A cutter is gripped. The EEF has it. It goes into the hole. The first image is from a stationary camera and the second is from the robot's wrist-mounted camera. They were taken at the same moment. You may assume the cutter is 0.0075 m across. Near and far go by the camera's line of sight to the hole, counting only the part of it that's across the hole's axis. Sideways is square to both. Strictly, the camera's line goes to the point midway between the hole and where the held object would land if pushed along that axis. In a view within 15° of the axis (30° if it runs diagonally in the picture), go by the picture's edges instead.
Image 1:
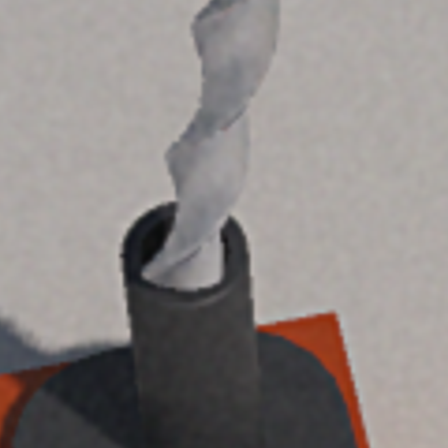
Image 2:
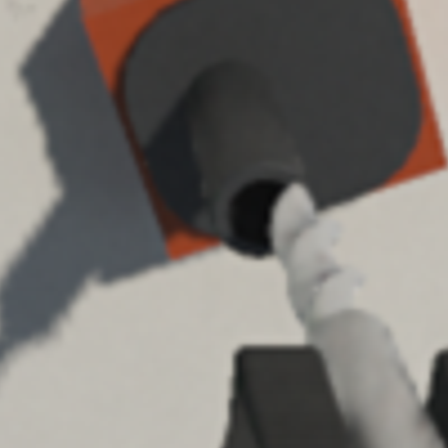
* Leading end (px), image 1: [182, 273]
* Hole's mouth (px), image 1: [184, 251]
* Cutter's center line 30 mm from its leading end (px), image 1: [224, 79]
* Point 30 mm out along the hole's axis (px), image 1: [164, 66]
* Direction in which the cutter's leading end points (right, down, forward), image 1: [-0.18, 0.51, 0.84]
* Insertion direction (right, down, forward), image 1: [0.00, 0.48, 0.88]
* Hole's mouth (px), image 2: [263, 212]
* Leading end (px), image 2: [299, 215]
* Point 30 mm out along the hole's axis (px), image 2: [301, 335]
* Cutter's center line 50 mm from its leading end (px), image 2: [353, 359]
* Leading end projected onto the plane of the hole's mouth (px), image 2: [296, 207]
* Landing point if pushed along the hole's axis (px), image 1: [183, 286]
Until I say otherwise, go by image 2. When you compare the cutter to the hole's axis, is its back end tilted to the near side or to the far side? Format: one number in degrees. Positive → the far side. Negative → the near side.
-10
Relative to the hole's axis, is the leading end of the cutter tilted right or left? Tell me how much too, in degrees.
0°
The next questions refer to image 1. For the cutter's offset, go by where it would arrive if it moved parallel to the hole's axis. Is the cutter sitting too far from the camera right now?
No
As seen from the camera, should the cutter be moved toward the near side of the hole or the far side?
far
